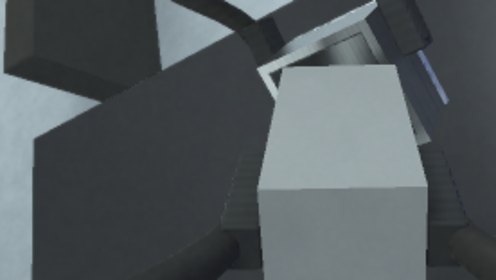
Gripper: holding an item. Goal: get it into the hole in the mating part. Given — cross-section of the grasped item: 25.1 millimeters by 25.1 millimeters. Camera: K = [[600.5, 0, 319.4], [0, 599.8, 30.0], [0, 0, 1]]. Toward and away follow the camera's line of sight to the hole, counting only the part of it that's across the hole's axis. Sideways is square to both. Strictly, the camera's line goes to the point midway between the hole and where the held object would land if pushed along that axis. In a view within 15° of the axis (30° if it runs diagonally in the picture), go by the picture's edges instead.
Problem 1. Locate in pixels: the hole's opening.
(340, 103)

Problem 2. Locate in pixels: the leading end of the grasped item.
(340, 116)

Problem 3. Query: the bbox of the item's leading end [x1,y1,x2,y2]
[282, 64, 395, 165]

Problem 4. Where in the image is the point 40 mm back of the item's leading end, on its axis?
(343, 223)

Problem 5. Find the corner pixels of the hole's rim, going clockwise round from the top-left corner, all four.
(270, 74), (360, 34), (414, 134), (322, 165)

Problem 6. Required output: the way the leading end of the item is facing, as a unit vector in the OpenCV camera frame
[0.02, -0.32, 0.95]

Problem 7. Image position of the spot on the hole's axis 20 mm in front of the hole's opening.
(308, 143)

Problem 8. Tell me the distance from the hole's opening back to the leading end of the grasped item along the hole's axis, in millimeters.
6.2 mm

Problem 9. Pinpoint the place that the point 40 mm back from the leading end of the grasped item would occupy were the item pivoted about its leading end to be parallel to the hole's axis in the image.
(262, 219)

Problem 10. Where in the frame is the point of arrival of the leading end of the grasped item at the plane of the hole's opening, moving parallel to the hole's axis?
(349, 104)

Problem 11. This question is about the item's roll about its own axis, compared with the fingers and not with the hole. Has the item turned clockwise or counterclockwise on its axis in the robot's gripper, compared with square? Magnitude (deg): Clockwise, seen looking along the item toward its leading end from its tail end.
0°

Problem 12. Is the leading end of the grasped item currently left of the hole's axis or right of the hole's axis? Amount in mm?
right, 1.8 mm

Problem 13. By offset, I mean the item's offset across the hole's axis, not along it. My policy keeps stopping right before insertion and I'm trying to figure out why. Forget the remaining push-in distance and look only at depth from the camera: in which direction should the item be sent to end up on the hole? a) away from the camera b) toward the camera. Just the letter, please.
a

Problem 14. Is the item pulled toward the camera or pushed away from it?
pulled

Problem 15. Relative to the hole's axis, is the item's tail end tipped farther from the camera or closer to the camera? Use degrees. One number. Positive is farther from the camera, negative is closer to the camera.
-13

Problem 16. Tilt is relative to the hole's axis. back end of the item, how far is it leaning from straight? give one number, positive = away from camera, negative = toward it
-13°

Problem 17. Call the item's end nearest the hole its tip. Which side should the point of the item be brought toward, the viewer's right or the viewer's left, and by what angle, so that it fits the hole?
The viewer's right, 16°

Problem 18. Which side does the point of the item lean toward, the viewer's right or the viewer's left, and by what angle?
The viewer's left, 16°

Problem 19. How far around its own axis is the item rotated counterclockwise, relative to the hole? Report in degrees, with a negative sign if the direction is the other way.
-29

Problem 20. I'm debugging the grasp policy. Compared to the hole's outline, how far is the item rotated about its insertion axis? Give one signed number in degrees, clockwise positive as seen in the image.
29°
